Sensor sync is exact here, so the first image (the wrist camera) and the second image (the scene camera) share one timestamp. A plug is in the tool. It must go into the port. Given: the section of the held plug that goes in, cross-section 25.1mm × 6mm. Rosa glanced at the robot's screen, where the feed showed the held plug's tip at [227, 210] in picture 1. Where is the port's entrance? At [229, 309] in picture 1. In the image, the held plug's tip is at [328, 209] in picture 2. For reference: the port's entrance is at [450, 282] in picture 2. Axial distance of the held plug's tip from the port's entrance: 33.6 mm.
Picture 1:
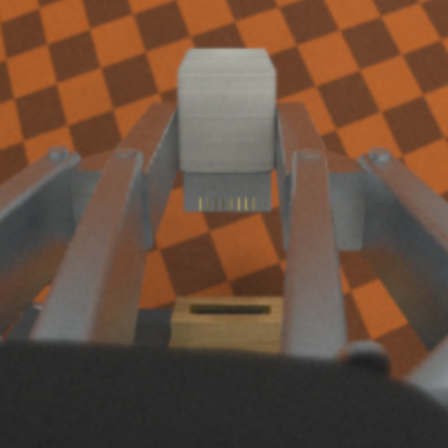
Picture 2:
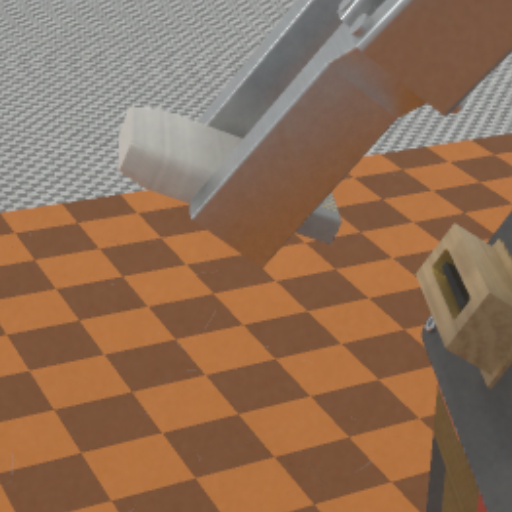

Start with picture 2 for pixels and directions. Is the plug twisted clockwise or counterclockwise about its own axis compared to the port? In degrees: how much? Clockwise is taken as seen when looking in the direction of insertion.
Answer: 0°
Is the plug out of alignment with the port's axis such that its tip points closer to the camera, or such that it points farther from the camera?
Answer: closer
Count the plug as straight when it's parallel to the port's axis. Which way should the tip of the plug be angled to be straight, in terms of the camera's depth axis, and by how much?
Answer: Away from the camera, 3°
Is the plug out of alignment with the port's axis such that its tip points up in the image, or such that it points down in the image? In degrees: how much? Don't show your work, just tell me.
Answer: up, 11°
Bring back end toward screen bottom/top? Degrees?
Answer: Toward screen top, 11°
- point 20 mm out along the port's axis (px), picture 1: [228, 252]
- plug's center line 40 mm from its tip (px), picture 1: [226, 72]
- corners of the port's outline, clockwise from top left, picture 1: [189, 304], [270, 304], [271, 314], [187, 314]
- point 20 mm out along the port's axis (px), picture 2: [378, 239]
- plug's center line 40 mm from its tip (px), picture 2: [153, 147]
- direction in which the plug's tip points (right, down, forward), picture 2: [0.90, 0.34, 0.28]
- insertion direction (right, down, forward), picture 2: [0.80, 0.51, 0.32]
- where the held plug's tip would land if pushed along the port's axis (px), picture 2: [450, 282]
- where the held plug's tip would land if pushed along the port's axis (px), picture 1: [229, 309]
